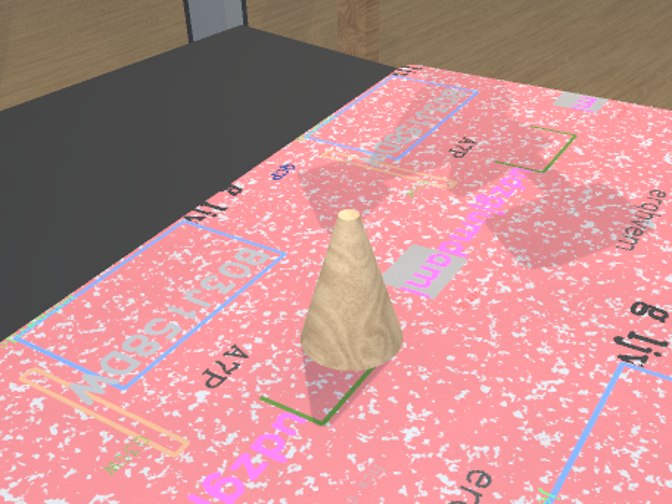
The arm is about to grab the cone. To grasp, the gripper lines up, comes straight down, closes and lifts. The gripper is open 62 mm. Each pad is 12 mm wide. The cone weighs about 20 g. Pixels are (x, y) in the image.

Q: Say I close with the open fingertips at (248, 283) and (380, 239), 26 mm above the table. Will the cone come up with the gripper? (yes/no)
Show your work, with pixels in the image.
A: Way in: clear.
Between the pads: nothing. They close 3 mm to the side of it.
Answer: no
